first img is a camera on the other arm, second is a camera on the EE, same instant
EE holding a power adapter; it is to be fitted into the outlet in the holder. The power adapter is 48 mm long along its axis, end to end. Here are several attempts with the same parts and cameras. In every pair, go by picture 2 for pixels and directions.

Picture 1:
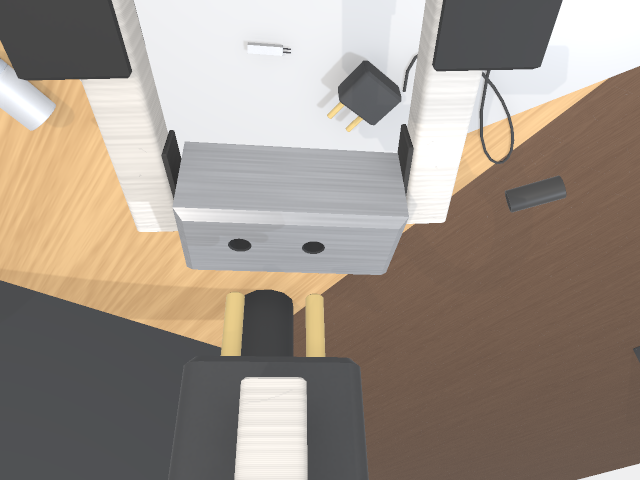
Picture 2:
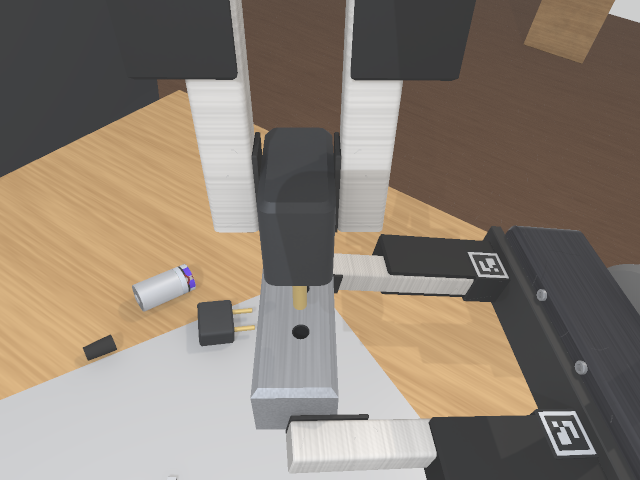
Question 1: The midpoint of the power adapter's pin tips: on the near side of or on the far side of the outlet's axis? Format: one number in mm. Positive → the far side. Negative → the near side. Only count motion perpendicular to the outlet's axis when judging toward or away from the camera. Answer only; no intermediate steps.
0
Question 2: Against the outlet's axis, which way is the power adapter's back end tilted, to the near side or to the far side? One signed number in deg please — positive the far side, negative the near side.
0
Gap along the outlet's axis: 14 mm

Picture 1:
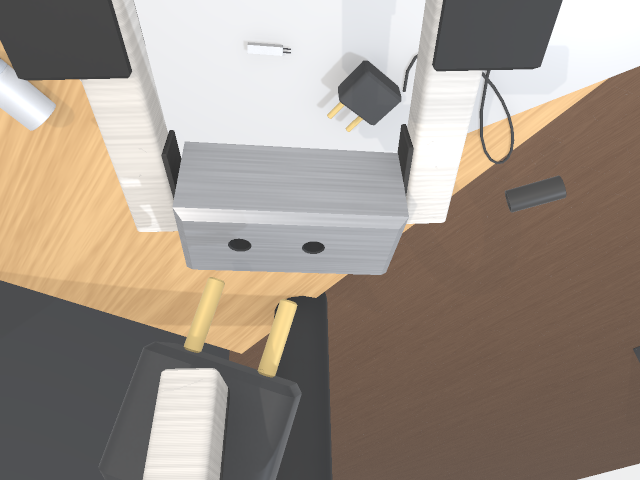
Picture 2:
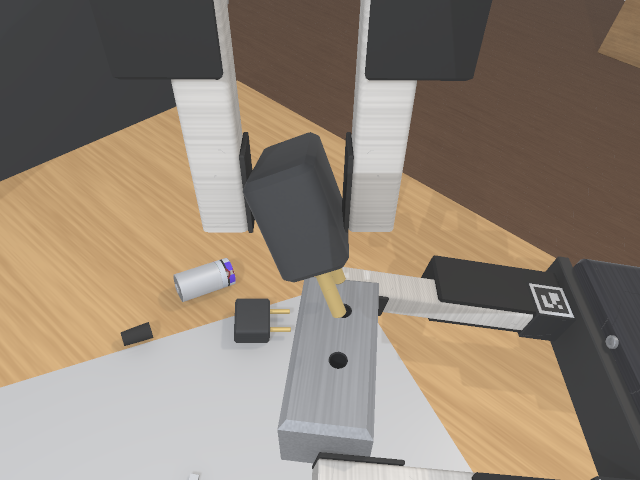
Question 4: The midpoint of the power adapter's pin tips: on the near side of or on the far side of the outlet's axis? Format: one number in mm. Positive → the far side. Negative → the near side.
6
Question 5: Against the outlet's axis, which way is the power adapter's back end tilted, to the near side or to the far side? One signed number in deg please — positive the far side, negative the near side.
18
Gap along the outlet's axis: 12 mm

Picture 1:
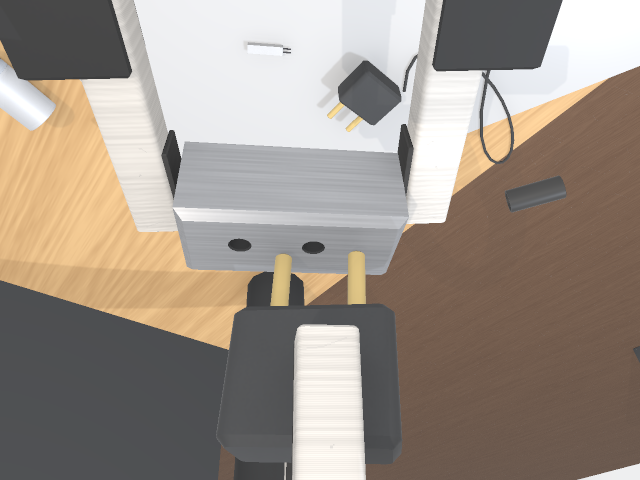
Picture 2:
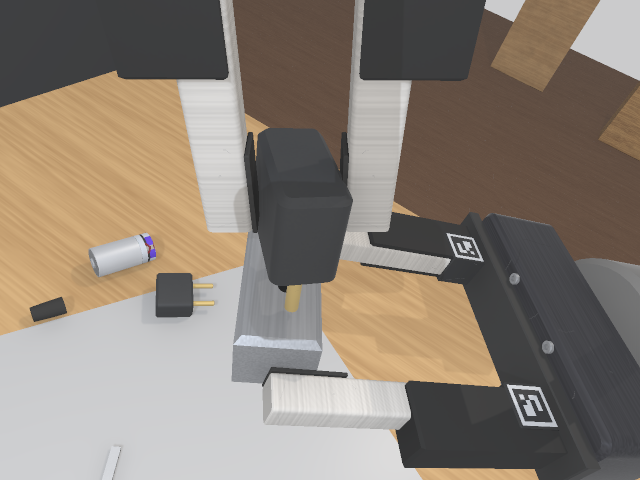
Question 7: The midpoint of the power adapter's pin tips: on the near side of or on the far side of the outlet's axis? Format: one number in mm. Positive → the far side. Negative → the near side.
-11
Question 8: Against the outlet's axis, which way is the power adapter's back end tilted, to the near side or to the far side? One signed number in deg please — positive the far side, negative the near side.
4
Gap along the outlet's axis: 2 mm

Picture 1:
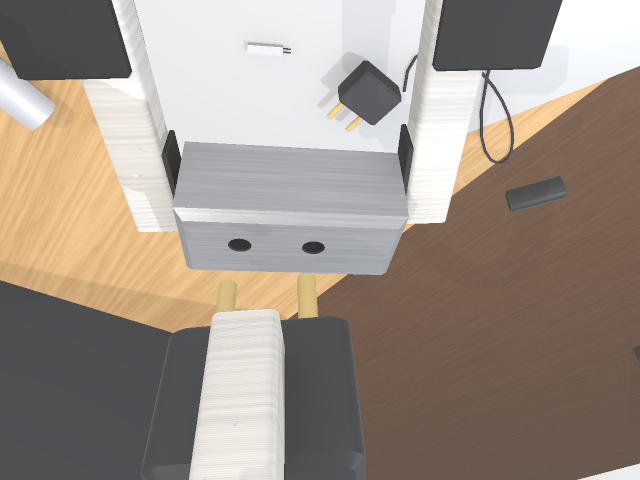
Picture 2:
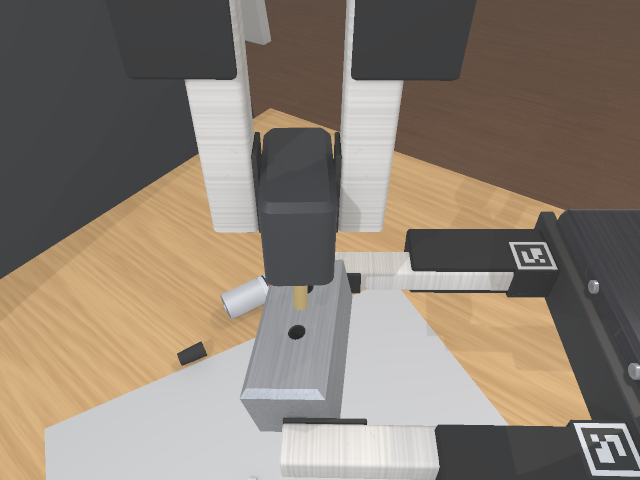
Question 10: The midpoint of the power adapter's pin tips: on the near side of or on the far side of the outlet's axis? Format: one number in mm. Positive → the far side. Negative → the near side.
1
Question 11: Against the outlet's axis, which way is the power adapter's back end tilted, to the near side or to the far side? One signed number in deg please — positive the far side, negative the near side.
-5
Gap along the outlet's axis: 11 mm
